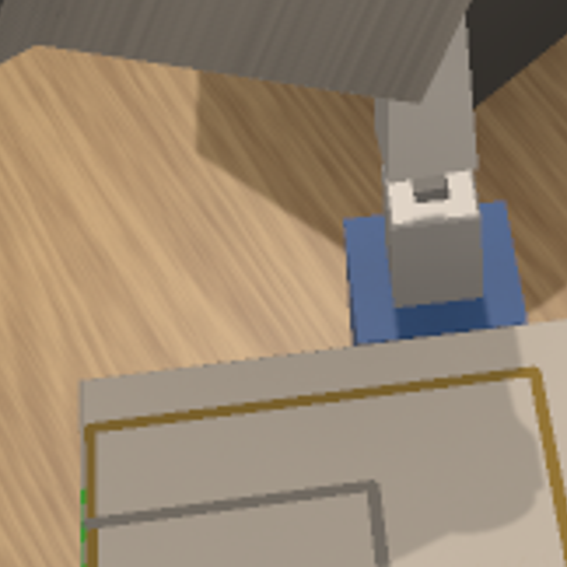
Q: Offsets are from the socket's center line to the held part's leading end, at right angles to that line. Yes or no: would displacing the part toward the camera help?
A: No
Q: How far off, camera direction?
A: 2.9 mm too close to the camera.
